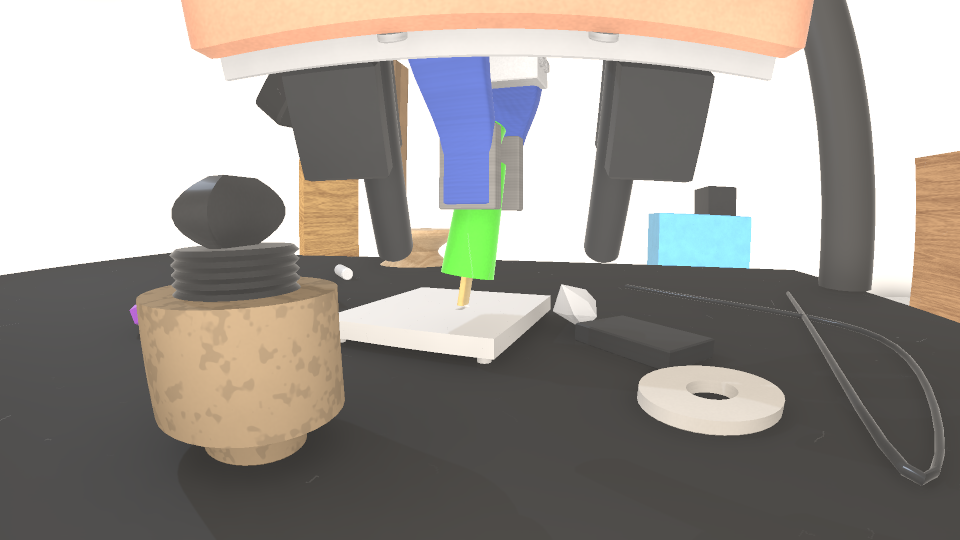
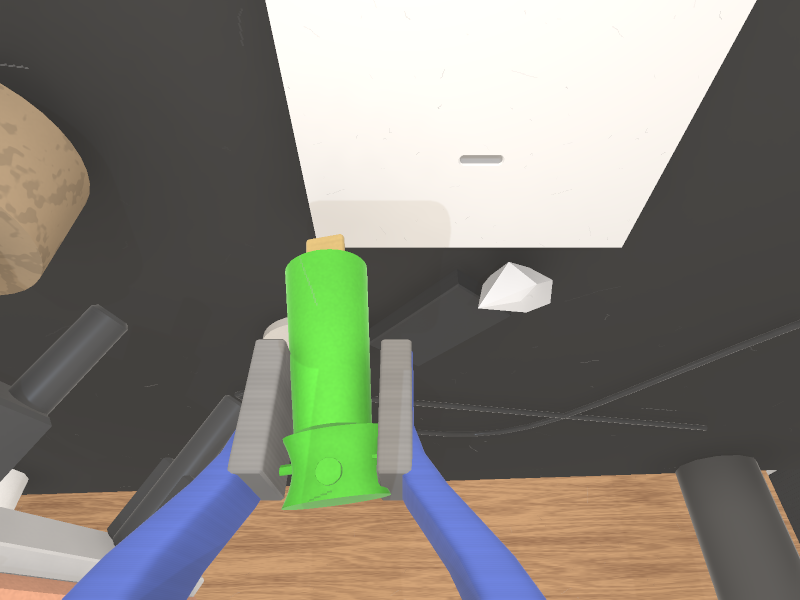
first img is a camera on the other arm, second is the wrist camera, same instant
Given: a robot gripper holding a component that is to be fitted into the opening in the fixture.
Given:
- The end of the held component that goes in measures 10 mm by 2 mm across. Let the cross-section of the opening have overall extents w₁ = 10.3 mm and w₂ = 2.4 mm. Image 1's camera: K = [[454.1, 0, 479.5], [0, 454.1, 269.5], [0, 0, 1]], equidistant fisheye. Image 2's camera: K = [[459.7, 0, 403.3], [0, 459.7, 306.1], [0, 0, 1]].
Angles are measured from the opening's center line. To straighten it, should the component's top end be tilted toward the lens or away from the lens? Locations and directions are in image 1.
Toward the lens, 4 degrees.

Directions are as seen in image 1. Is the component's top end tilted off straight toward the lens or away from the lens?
Away from the lens, 4 degrees.

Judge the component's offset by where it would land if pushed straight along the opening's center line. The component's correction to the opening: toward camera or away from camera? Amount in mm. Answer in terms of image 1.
Away from camera, 43 mm.

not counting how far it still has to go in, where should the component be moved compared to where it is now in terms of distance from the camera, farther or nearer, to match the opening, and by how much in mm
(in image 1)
farther, 43 mm

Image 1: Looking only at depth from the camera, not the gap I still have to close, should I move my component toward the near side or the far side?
Toward the far side.

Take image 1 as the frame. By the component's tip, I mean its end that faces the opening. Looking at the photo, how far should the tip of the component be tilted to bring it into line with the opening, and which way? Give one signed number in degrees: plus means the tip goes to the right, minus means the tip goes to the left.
9°

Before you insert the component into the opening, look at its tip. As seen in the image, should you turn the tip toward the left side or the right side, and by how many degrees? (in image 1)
The right side, 9 degrees
